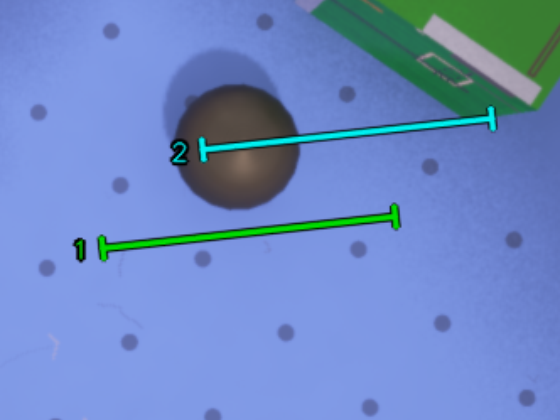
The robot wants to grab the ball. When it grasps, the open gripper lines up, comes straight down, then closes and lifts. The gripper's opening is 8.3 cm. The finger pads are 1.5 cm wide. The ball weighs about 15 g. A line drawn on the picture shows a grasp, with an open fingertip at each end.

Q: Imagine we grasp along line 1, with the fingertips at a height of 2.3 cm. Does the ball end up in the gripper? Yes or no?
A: No
